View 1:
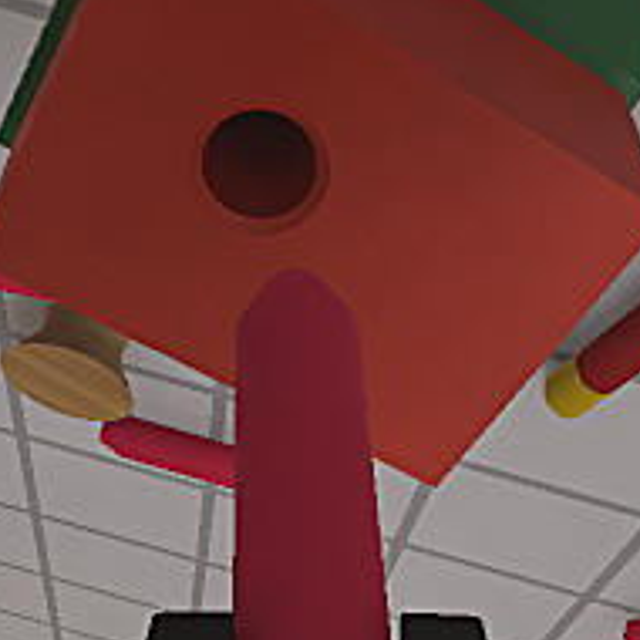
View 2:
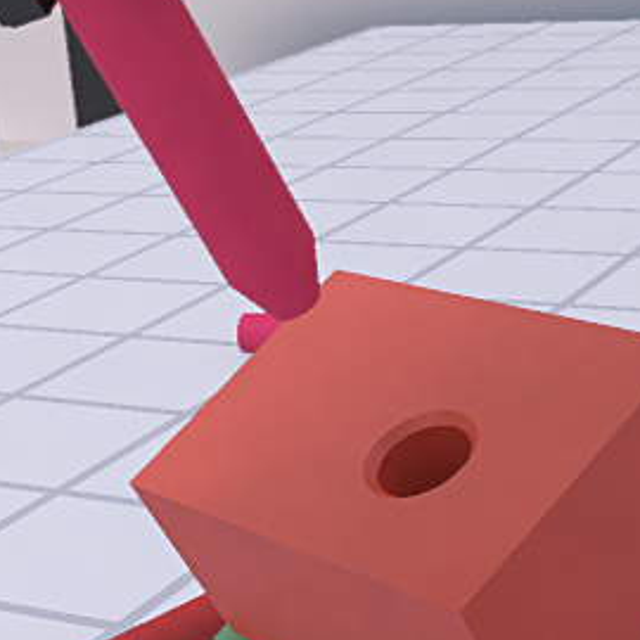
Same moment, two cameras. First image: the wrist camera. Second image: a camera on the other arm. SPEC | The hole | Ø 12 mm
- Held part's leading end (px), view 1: (294, 296)
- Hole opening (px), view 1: (259, 171)
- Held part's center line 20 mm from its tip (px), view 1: (302, 445)
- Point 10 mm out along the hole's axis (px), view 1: (255, 218)
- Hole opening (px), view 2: (419, 453)
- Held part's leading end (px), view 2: (297, 304)
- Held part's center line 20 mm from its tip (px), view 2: (210, 155)
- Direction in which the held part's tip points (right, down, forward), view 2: [0.48, 0.71, 0.52]
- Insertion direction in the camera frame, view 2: [0.45, 0.67, 0.59]
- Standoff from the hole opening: 24.9 mm
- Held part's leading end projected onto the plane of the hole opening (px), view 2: (387, 461)
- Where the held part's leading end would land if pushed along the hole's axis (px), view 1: (299, 167)
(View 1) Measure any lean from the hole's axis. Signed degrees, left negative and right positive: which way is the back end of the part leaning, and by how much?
+3°
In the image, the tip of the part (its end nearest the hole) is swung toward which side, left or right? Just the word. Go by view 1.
left
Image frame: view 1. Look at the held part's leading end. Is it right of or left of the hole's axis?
Right
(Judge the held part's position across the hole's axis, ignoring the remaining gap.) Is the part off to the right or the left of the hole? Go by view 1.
It's off to the right.
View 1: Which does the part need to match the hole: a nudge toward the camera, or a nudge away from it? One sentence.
It needs a nudge away from the camera.
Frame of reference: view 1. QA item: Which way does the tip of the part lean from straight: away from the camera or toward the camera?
The tip leans 4° toward the camera.
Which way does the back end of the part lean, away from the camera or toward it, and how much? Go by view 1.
Away from the camera, 4 degrees.
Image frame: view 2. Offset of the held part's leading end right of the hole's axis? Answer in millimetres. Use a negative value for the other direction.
-3.8
